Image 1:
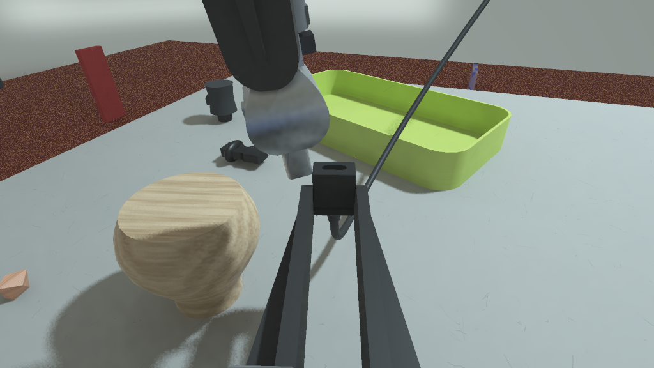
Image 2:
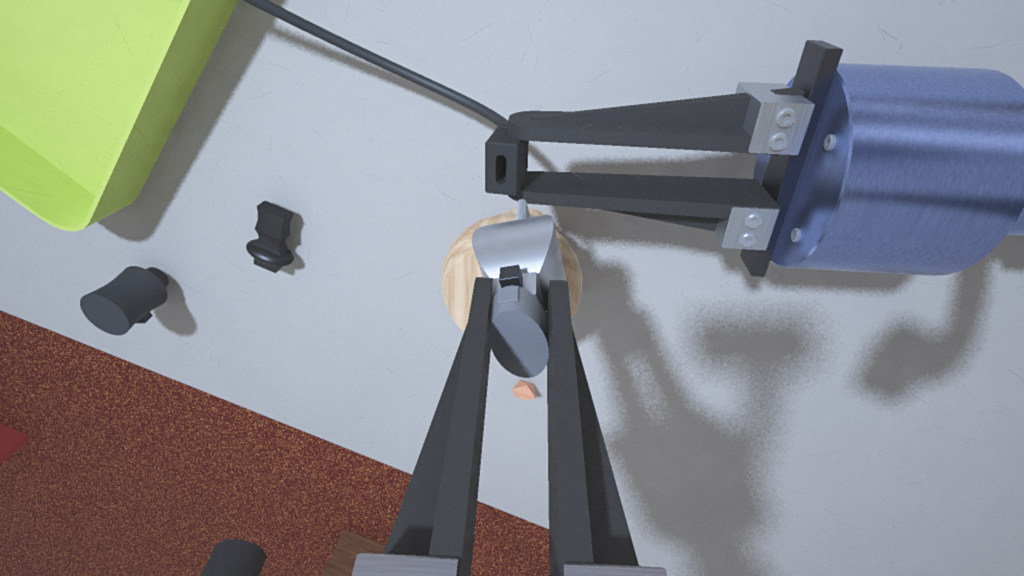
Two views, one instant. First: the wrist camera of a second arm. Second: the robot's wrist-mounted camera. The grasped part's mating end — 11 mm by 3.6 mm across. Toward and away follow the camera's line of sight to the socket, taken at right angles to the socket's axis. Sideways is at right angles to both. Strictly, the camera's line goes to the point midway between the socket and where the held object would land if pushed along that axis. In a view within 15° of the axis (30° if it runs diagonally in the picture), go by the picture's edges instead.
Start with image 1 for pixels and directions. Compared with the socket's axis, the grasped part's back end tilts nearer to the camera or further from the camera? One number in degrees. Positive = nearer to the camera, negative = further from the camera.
9

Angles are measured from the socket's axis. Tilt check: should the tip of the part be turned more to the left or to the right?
left

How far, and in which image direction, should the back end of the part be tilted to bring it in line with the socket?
7° to the right

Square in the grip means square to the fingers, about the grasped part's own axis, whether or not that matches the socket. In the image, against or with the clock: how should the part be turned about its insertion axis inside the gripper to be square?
with the clock

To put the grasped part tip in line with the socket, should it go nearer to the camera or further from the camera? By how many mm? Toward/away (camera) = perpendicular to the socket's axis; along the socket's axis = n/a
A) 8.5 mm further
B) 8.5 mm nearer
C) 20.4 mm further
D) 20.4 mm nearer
A

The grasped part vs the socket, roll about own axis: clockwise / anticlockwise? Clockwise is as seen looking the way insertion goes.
anticlockwise
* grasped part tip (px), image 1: [300, 174]
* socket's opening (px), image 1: [334, 167]
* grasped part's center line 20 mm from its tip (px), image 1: [290, 135]
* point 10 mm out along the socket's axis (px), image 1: [334, 147]
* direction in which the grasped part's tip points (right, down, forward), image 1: [0.13, 0.74, 0.66]
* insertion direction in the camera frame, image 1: [0.01, 0.85, 0.53]
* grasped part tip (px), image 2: [524, 211]
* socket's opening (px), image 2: [500, 169]
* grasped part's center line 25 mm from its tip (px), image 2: [522, 251]
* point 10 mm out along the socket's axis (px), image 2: [494, 180]
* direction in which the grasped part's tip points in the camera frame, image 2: [0.04, -0.65, 0.76]
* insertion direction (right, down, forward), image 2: [0.20, -0.54, 0.81]
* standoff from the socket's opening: 1.6 mm
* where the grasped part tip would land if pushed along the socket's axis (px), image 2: [524, 209]
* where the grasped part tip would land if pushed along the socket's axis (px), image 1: [300, 178]

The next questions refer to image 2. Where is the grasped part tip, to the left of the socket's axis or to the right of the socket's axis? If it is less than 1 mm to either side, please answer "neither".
right

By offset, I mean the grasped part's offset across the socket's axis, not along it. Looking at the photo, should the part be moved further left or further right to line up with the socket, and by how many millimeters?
Further left, 14.5 mm

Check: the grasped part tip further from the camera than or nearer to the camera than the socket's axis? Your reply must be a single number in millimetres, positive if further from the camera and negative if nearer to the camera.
9.5

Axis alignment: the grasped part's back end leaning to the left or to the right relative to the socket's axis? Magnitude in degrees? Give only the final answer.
12 deg right

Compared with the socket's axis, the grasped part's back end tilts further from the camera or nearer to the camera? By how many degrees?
2 deg further

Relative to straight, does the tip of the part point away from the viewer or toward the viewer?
toward
